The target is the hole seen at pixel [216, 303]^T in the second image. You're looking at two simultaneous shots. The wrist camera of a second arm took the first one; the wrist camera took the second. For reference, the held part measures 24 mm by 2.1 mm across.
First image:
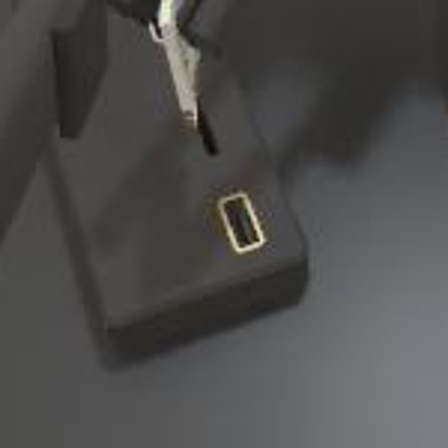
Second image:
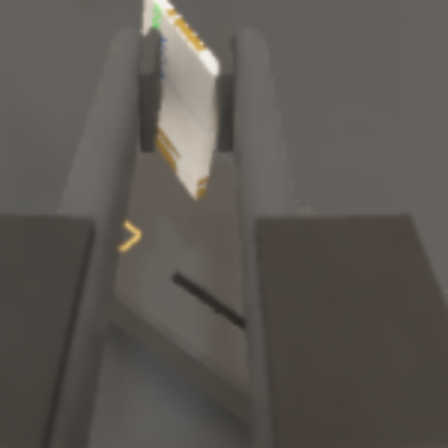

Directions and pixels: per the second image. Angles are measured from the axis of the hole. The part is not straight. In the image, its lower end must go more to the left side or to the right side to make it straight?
right
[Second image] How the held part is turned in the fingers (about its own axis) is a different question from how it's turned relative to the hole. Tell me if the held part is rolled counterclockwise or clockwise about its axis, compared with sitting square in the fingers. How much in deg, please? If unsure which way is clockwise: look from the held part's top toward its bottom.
31° counterclockwise
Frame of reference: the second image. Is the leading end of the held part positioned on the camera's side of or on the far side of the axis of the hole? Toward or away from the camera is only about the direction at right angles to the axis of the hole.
far side
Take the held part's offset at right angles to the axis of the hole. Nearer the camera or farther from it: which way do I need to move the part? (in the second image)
Nearer the camera.
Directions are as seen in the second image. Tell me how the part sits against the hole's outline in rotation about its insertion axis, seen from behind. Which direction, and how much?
Clockwise, 18 degrees
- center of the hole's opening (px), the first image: (198, 114)
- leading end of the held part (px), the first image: (193, 84)
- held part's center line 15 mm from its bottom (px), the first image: (181, 37)
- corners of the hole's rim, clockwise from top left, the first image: (179, 78), (188, 75), (219, 152), (209, 155)
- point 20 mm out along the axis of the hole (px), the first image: (191, 65)
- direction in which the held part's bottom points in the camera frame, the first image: [0.10, 0.71, 0.69]
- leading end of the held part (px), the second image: (168, 154)
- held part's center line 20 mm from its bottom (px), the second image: (177, 80)
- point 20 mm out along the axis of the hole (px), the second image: (218, 248)
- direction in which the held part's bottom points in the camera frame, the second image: [-0.12, 0.76, 0.64]
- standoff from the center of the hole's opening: 34 mm
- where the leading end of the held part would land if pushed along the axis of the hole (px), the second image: (171, 257)
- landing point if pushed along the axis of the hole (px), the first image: (206, 169)
